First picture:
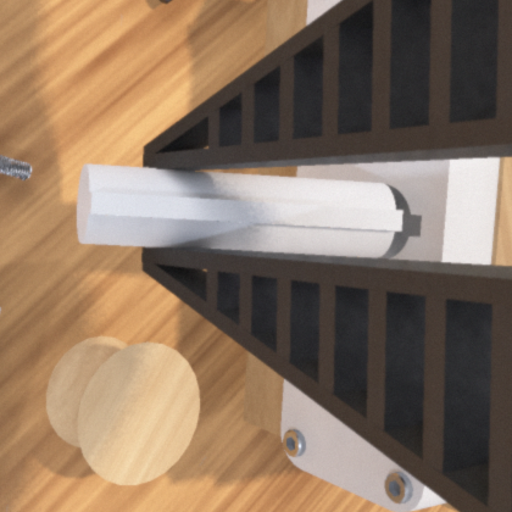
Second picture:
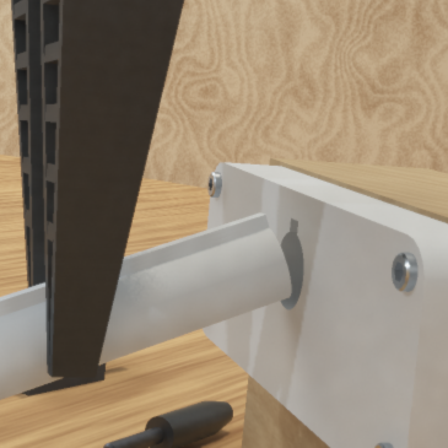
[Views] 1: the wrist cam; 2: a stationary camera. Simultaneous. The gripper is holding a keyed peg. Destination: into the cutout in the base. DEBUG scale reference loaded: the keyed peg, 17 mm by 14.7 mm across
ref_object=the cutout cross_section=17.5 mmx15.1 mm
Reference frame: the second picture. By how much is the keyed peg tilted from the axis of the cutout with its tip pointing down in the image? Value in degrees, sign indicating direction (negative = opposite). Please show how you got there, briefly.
Tip at (276, 261)
50 mm back along its center line: (15, 350)
If it were straight, that would be at (5, 253)
The difference has a component of 98.2 px down in the image
At about 5.73 px/mm, that's 98.2 / 5.73 = 17.1 mm
Its rear end leans asin(17.1 / 50) = 20° that way, so its tip points up in the image
=> -20
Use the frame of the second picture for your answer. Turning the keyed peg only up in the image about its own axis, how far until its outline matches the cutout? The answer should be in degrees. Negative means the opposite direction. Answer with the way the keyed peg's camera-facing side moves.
-4
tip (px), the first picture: (377, 220)
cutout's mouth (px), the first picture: (381, 221)
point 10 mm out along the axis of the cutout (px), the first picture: (345, 222)
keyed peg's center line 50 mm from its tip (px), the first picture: (128, 206)
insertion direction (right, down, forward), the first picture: [0.85, -0.01, 0.52]
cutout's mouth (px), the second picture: (289, 270)
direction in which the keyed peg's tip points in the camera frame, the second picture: [0.89, -0.29, 0.35]
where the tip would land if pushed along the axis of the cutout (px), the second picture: (289, 261)
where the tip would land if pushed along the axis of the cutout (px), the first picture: (387, 220)
